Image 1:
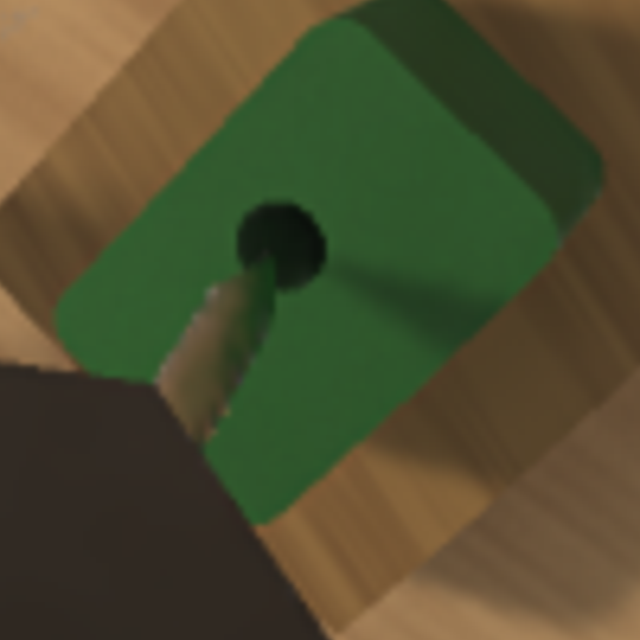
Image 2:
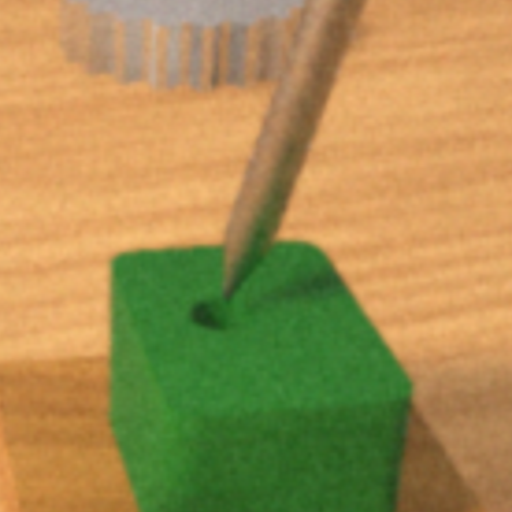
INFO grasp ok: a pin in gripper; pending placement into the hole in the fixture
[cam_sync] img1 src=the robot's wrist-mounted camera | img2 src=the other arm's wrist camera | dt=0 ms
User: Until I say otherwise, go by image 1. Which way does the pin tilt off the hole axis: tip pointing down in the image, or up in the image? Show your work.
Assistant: Tip at (270, 257)
10 mm back along its center line: (220, 344)
If it were straight, that would be at (212, 301)
The difference has a component of 43.9 px down in the image
At about 16.24 px/mm, that's 43.9 / 16.24 = 2.7 mm
Its tail end leans asin(2.7 / 10) = 16° that way, so its tip points up in the image
=> up
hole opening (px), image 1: (280, 246)
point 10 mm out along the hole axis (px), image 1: (224, 289)
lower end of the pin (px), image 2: (226, 297)
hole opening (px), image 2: (223, 314)
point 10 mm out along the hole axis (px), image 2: (229, 208)
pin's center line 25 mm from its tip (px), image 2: (322, 37)
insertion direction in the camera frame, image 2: [0.00, 0.83, 0.56]
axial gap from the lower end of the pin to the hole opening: 1.7 mm
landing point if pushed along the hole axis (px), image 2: (225, 315)
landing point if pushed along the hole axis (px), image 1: (280, 250)
